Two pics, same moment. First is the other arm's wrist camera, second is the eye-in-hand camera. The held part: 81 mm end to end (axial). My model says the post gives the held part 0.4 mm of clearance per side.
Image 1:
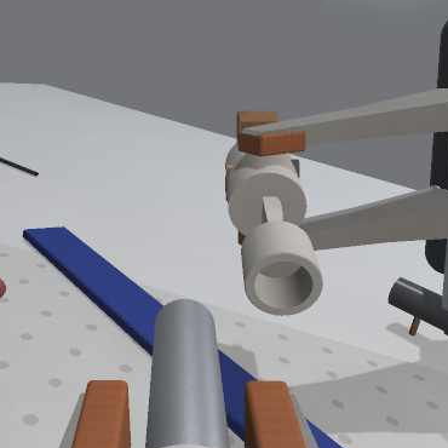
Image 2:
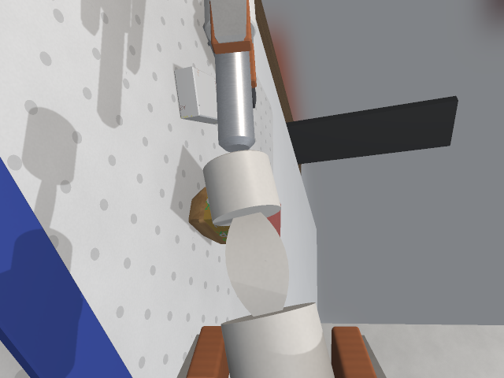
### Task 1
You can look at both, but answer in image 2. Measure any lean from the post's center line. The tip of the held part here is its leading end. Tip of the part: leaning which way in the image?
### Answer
Left
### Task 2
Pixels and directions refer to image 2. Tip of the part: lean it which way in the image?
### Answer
Right
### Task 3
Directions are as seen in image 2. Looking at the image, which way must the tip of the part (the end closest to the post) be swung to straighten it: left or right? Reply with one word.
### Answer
right
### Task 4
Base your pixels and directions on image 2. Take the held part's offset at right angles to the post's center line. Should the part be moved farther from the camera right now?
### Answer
Yes
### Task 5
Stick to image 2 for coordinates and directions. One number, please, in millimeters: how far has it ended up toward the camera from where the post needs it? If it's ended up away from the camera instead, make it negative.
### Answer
+22.4 mm
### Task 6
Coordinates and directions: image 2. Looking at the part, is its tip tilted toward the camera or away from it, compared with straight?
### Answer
away
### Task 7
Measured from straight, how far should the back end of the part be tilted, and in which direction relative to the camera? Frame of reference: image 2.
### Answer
4.0°, away from the camera
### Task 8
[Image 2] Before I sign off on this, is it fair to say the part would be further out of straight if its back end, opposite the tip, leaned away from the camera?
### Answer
No
